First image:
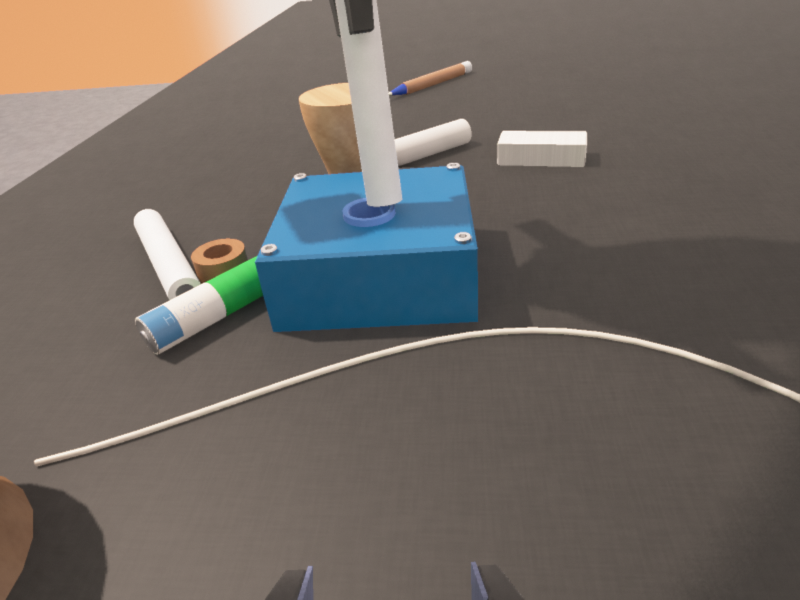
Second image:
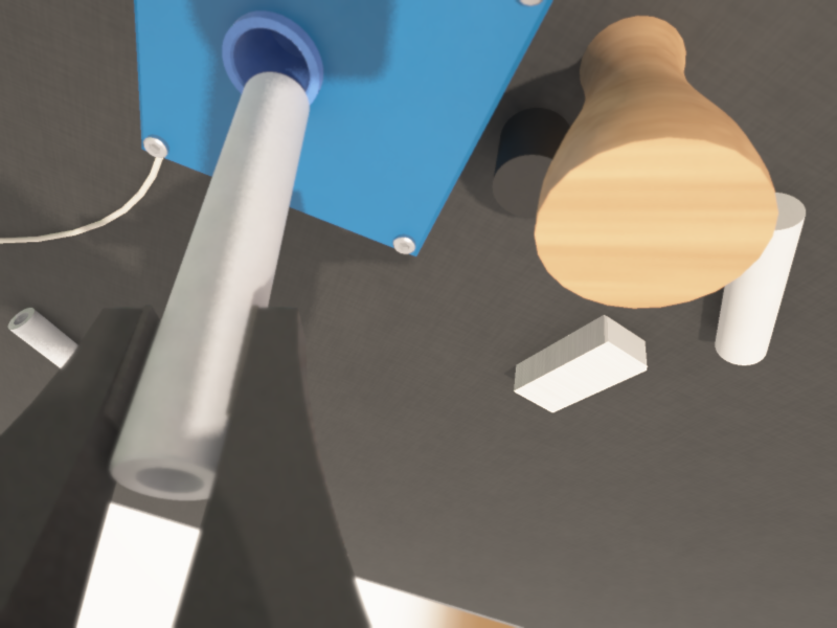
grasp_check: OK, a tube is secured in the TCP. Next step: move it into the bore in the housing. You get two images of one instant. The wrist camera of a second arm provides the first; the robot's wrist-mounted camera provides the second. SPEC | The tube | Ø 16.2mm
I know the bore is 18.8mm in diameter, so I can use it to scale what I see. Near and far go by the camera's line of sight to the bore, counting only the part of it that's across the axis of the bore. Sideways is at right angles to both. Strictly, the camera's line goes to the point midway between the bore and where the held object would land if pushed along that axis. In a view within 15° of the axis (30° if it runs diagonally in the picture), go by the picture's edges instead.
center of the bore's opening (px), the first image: (368, 208)
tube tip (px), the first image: (384, 201)
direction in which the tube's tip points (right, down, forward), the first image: [0.13, 0.90, 0.41]
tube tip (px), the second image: (276, 103)
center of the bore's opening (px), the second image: (270, 69)
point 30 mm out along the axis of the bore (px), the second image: (221, 141)
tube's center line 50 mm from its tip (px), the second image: (236, 246)
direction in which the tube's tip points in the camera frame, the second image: [0.00, -0.78, 0.62]
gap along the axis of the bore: 1.6 mm
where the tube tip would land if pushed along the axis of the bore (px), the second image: (278, 99)
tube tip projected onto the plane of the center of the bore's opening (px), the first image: (385, 204)
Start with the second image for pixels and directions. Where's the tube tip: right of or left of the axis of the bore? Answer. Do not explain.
right
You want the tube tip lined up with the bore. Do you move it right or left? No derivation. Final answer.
left
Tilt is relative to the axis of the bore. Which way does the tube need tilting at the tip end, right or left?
Right
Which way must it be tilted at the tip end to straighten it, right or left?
right
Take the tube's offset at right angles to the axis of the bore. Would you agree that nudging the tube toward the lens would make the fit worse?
No
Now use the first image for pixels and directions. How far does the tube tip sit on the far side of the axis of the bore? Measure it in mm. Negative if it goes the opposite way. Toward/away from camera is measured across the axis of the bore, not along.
2.2
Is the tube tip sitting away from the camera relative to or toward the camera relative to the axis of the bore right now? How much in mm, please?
away, 2.2 mm
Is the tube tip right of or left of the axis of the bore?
right
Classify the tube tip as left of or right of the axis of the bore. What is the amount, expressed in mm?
right, 7.7 mm
